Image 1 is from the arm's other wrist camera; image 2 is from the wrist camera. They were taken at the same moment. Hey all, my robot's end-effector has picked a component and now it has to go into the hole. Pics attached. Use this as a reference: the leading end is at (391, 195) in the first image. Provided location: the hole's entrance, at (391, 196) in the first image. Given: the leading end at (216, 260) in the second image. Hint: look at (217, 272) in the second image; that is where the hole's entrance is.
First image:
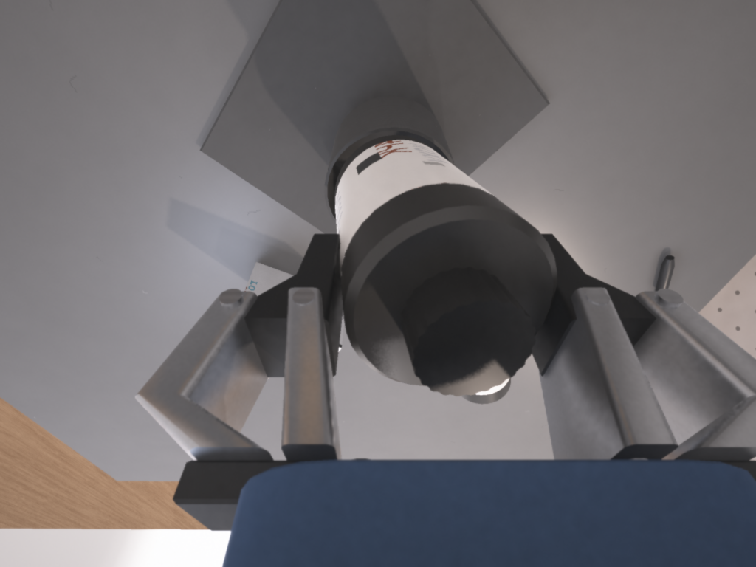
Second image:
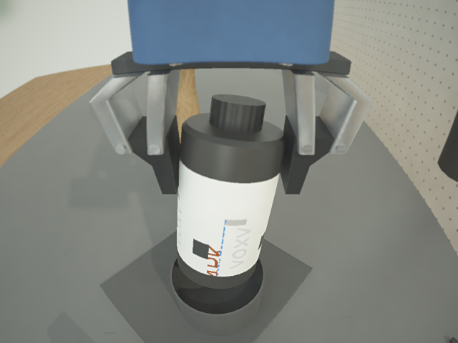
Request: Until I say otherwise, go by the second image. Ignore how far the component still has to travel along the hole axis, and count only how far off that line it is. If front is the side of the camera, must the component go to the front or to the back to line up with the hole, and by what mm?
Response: To the front, 4.6 mm.
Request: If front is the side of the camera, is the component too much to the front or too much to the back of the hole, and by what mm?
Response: Too much to the back, 4.6 mm.
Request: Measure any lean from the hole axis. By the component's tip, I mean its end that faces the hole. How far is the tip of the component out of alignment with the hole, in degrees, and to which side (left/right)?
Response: 8 degrees, left
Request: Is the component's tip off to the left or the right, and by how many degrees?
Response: The left, 8°
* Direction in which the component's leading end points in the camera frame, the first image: [-0.13, -0.52, 0.84]
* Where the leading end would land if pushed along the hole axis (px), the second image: (217, 266)
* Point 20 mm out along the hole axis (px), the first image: (393, 221)
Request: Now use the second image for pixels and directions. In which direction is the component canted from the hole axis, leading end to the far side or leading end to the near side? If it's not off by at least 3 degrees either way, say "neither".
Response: Near side
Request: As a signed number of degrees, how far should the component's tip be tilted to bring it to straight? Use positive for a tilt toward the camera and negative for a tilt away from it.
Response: -11°
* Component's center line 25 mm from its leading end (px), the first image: (402, 216)
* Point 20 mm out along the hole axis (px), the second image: (215, 254)
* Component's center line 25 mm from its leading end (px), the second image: (220, 229)
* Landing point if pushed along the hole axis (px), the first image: (391, 187)
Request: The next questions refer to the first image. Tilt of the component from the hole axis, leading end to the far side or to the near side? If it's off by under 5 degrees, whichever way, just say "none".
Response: Far side
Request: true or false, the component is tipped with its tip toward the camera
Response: false
